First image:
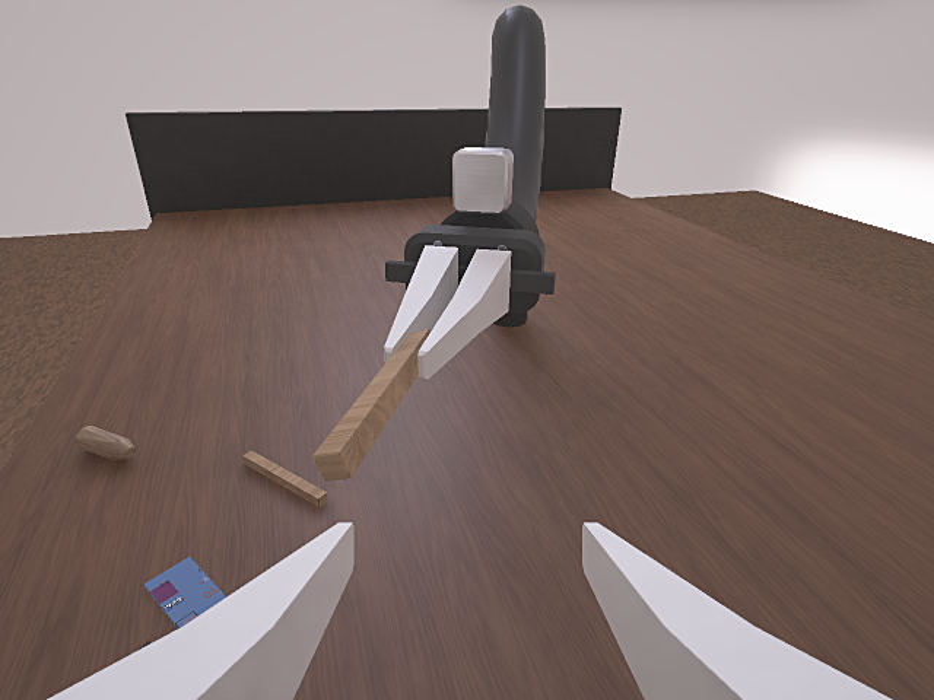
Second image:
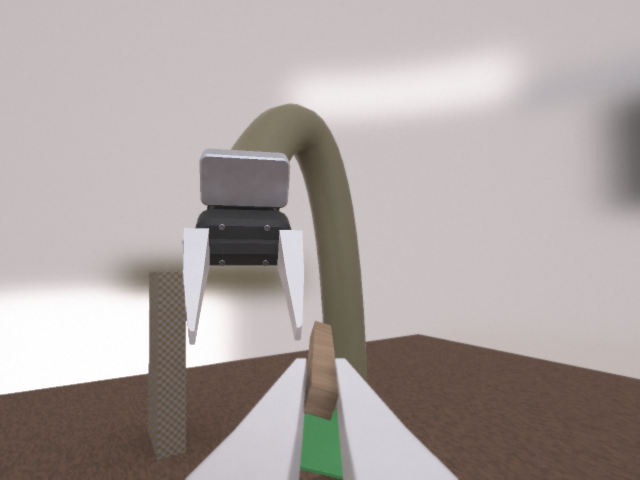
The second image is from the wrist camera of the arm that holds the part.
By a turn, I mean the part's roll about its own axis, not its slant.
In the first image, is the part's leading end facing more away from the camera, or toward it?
toward
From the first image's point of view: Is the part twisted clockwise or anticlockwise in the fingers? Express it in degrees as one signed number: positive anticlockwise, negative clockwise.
18
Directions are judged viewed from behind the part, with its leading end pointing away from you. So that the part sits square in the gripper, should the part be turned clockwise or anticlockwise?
anticlockwise
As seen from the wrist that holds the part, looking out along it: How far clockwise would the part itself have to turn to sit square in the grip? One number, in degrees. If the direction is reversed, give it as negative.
-18
